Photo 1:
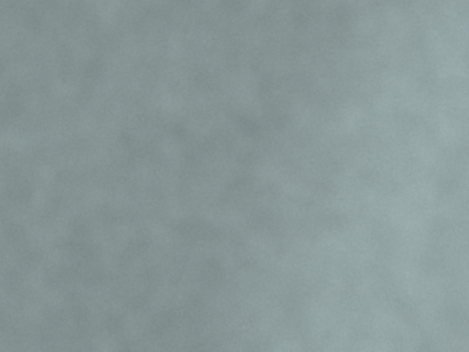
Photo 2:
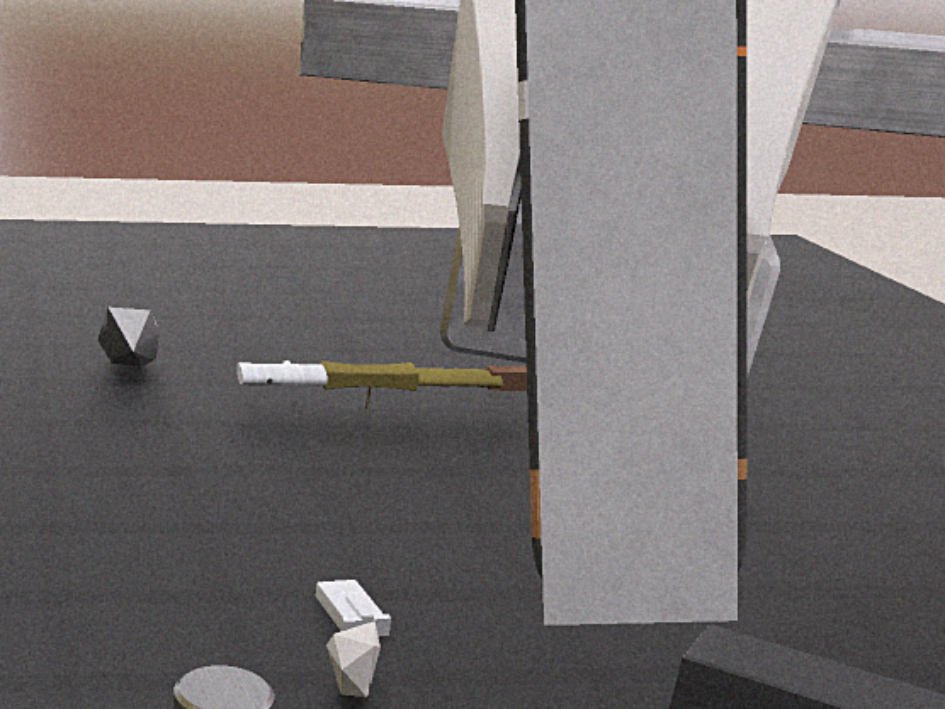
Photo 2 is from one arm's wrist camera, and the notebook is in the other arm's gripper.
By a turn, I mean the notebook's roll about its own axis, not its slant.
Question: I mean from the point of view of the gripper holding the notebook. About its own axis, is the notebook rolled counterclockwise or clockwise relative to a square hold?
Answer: clockwise
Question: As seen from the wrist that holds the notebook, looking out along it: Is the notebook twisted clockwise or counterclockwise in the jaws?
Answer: clockwise
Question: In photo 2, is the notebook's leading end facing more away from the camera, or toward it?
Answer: toward
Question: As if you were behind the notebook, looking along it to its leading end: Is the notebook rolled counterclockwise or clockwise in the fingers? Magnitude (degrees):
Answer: 12° clockwise
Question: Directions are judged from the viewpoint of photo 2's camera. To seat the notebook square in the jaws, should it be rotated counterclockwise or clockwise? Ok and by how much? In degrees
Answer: 12° clockwise
